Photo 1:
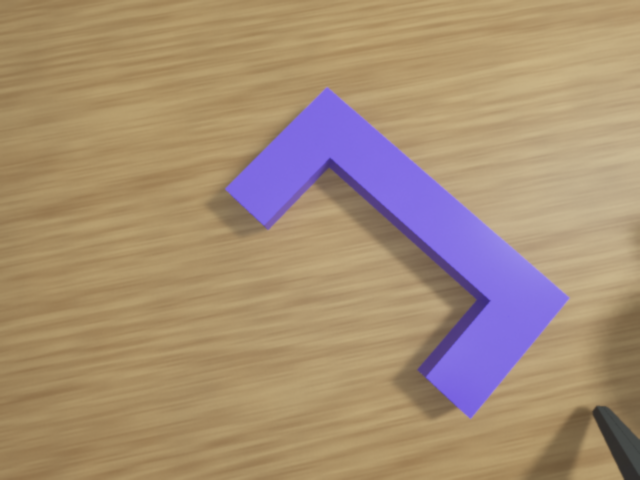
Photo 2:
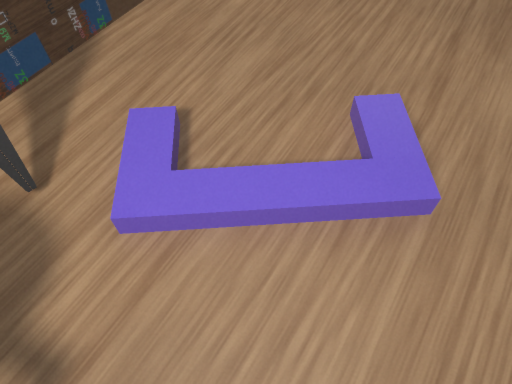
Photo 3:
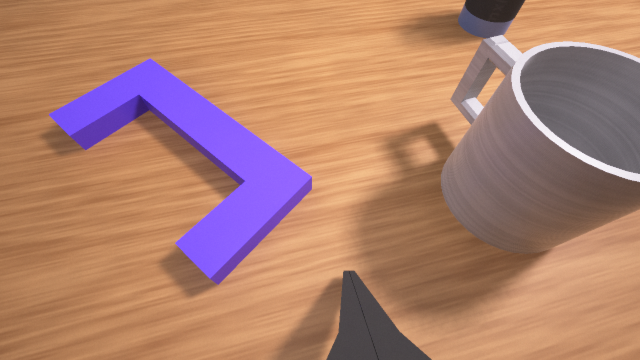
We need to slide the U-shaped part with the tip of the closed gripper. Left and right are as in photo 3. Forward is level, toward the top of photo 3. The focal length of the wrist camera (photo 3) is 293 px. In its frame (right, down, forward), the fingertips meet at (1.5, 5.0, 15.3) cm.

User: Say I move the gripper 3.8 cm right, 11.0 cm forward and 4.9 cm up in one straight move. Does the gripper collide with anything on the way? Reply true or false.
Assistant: false

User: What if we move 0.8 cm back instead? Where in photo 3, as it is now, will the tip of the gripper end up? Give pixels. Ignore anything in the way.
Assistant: (349, 290)
